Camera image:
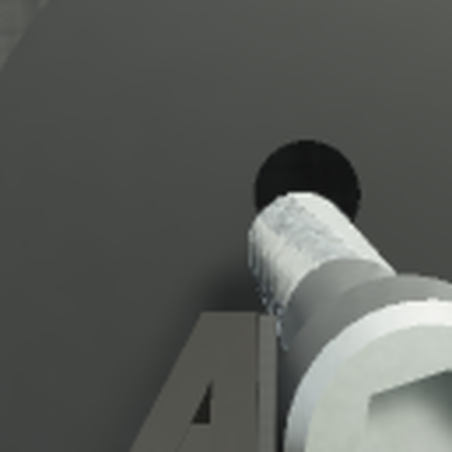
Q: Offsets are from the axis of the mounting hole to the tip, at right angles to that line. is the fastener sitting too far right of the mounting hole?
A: no

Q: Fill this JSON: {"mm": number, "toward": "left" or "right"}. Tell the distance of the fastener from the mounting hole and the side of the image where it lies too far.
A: {"mm": 1, "toward": "left"}

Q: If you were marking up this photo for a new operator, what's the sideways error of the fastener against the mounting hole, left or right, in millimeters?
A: Left, 1 mm

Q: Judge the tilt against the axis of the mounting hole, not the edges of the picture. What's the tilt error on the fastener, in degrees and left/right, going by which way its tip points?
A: 7° left

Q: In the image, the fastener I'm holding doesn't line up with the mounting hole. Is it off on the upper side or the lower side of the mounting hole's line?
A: lower

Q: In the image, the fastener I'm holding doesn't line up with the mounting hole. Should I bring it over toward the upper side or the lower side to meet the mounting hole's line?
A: upper
